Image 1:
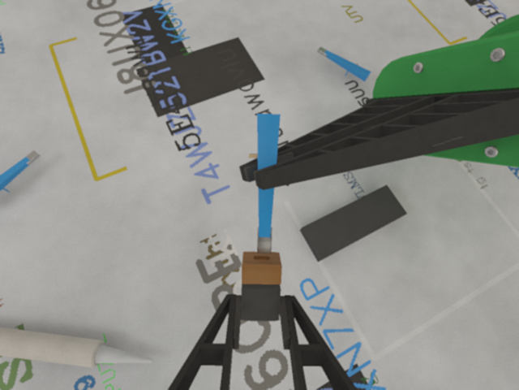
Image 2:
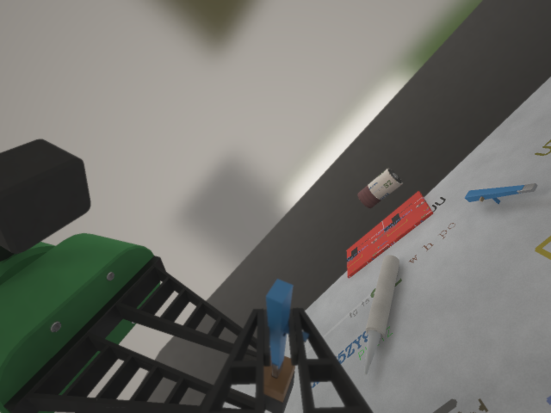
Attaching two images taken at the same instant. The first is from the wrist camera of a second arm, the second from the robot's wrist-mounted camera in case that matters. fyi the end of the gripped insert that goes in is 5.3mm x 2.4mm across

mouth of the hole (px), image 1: x=261, y=257
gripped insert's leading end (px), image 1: x=264, y=252
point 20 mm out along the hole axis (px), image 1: x=263, y=205
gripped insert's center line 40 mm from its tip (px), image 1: x=268, y=141
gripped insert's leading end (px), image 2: x=277, y=370
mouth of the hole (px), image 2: x=276, y=370
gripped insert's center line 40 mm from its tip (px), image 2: x=279, y=309
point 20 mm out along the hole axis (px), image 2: x=277, y=343
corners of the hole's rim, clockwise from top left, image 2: x=276, y=362, x=282, y=365, x=277, y=379, x=270, y=376
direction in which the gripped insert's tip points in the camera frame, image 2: [-0.01, 0.80, 0.59]
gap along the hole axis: 2.0 mm
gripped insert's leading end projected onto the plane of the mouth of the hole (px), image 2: x=277, y=373
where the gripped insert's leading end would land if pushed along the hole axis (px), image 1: x=263, y=257
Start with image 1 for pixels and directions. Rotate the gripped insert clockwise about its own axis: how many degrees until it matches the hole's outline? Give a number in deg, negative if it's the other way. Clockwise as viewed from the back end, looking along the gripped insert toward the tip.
-5
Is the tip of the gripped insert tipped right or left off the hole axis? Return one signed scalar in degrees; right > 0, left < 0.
0
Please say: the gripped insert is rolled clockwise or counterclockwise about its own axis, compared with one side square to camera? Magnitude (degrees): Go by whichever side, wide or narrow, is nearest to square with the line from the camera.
Unclear from this view: probably between 7° clockwise and 26° counterclockwise. I'd look again from closer, or from another side.
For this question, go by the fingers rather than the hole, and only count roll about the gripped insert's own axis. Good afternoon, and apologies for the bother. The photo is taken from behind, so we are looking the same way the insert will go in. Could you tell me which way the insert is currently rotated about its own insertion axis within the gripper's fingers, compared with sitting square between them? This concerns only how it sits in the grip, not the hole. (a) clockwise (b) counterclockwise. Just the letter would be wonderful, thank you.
a
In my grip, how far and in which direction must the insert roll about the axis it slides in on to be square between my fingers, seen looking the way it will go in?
29° counterclockwise
